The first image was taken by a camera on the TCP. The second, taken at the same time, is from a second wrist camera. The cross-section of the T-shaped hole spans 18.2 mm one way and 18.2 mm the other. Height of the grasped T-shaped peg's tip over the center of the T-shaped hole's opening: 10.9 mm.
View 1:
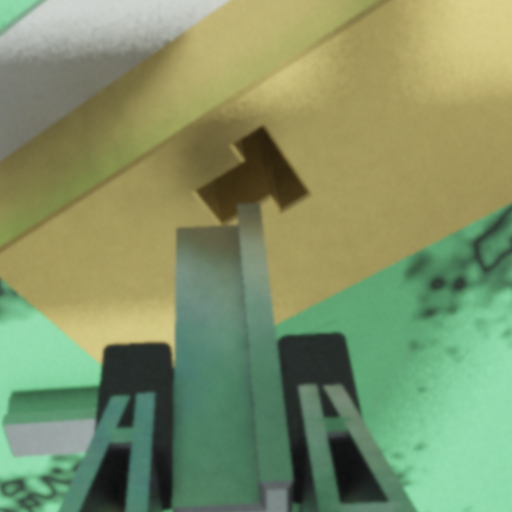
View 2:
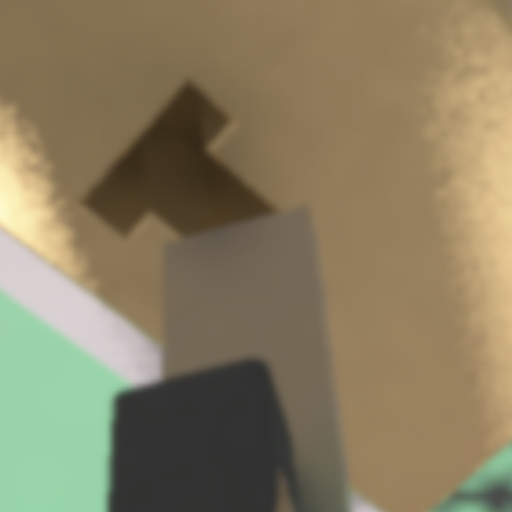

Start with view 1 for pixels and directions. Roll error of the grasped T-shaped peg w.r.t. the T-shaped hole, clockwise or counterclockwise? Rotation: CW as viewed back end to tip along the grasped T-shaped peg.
Clockwise
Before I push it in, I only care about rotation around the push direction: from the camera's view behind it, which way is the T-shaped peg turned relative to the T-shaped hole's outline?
Clockwise
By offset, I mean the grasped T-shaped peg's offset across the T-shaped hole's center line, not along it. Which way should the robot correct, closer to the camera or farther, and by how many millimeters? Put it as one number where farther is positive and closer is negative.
-3 mm
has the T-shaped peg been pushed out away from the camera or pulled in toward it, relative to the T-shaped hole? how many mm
pushed out away from the camera, 3 mm
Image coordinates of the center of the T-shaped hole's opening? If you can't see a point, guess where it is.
[246, 186]
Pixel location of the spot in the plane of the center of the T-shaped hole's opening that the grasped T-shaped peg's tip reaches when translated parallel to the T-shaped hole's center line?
[214, 205]
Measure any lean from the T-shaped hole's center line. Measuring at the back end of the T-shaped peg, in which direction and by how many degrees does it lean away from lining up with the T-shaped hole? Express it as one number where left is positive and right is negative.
+2°
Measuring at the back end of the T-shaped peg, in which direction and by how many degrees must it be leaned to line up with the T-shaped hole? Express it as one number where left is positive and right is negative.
-2°
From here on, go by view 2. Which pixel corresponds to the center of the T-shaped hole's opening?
[194, 197]
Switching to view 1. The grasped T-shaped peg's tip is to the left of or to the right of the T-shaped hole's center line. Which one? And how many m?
Left, 0.007 m
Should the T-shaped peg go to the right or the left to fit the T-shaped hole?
It should go to the right.
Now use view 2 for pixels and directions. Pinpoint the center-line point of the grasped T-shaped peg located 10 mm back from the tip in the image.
[258, 334]
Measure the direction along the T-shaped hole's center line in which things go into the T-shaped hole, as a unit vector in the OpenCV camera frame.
[-0.11, -0.66, 0.74]
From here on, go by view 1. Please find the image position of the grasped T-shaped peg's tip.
[219, 239]
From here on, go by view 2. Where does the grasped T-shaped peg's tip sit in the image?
[254, 283]
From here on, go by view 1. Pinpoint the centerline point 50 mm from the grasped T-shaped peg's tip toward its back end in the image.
[228, 423]
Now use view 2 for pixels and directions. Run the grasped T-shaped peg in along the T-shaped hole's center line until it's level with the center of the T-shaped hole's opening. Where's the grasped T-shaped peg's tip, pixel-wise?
[244, 238]
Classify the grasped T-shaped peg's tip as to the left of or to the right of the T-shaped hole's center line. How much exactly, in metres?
Right, 0.005 m
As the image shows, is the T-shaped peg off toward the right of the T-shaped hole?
Yes
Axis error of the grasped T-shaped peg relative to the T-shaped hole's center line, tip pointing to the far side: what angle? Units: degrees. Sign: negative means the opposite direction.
-3
